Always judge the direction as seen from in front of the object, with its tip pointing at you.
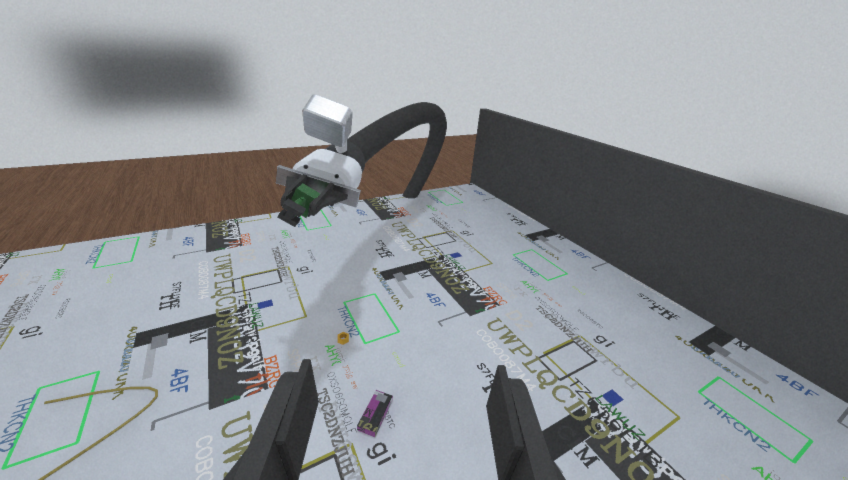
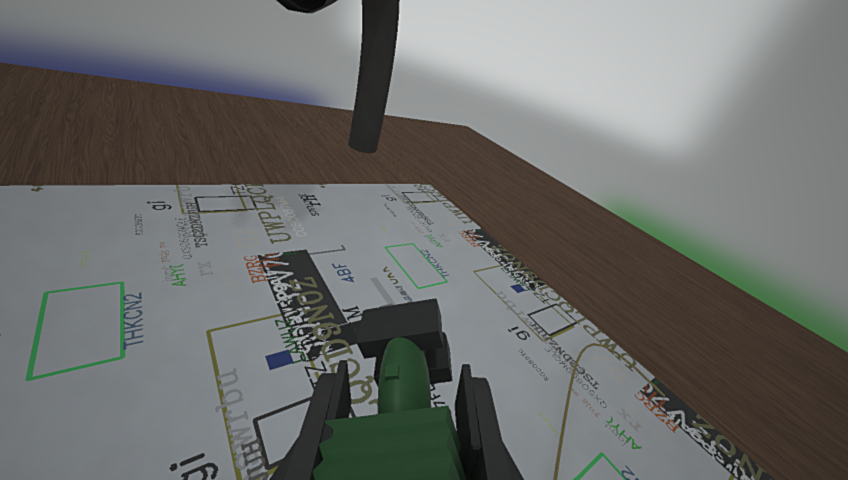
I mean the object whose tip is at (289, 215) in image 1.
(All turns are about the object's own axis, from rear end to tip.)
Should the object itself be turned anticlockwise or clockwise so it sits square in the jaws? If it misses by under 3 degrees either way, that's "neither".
Anticlockwise
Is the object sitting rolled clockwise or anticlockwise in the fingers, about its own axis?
Clockwise
